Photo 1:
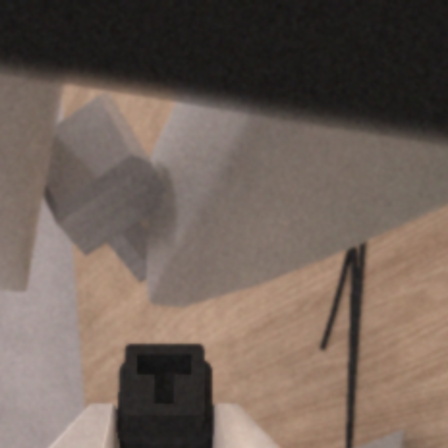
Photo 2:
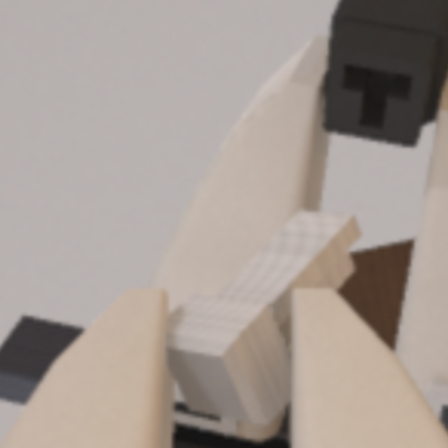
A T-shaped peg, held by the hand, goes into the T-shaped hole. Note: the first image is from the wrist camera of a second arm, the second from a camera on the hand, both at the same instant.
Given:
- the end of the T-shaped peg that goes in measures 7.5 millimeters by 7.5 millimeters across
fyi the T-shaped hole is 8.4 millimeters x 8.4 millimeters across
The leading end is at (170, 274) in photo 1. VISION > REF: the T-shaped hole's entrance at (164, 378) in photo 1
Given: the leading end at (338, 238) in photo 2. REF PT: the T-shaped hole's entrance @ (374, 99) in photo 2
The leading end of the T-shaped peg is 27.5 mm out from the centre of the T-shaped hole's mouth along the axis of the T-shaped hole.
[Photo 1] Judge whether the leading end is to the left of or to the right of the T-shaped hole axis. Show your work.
Leading end at (170, 274), T-shaped hole at (164, 378)
Gap along the axis ≈ 27.5 mm
Pushed straight in, it lands at (173, 380)
Its miss has a component of 9.1 px to the right
Scale that way ≈ 6.53 px/mm
Offset = 9.1 / 6.53 = 1.4 mm
Answer: Right
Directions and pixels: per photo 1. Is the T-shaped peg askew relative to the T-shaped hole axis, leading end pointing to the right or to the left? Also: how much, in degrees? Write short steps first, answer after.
Leading end at (170, 274)
20 mm back along its center line: (100, 180)
If it were straight, that would be at (166, 157)
The difference has a component of 67.0 px to the left
At about 9.93 px/mm, that's 67.0 / 9.93 = 6.7 mm
Its rear end leans asin(6.7 / 20) = 20° that way, so its leading end points to the right
Answer: 20 degrees right
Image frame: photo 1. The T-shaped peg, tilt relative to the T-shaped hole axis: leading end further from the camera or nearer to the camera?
Further
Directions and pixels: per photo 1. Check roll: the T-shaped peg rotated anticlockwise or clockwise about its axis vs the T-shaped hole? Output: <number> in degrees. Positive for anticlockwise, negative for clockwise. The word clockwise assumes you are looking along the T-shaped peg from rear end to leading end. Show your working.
Across its leading end, its midline runs from (144, 291) to (196, 258)
Matched to the T-shaped hole, that would run from (141, 280) to (199, 269)
So it's rolled about 25° anticlockwise
Answer: 25
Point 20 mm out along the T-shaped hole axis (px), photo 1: (160, 306)
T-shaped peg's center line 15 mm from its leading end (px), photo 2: (261, 322)
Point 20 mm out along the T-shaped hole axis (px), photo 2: (340, 194)
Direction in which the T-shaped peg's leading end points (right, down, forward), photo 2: [0.56, -0.62, 0.55]
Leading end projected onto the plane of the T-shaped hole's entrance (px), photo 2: (385, 103)
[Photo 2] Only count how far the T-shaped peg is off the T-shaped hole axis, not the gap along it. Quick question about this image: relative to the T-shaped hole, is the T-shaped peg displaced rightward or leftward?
It's displaced rightward.
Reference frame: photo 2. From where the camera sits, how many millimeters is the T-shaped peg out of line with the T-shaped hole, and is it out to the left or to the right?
1.4 mm, to the right
